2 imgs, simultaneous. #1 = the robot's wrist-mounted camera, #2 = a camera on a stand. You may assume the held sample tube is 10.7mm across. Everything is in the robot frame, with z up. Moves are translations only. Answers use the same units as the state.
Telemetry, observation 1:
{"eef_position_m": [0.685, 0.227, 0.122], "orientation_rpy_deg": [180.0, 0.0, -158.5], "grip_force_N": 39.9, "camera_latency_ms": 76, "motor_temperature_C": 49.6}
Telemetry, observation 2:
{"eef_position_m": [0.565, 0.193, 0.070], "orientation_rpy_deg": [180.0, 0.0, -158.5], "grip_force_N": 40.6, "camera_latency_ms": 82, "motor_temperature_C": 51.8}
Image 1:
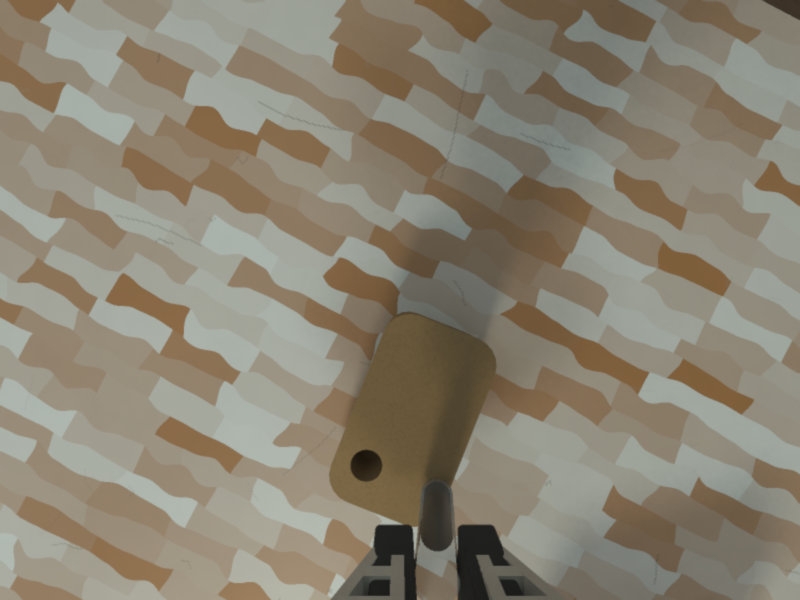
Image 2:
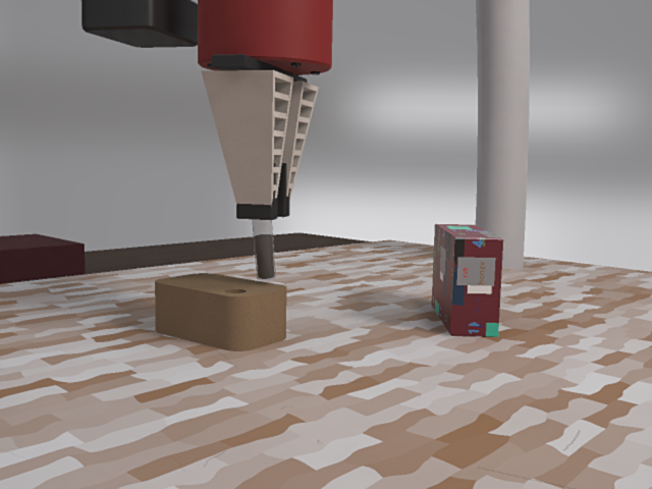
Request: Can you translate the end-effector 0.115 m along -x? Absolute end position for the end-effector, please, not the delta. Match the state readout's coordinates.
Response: [0.450, 0.193, 0.070]
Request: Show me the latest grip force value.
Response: 40.6 N
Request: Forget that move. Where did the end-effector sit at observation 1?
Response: [0.685, 0.227, 0.122]
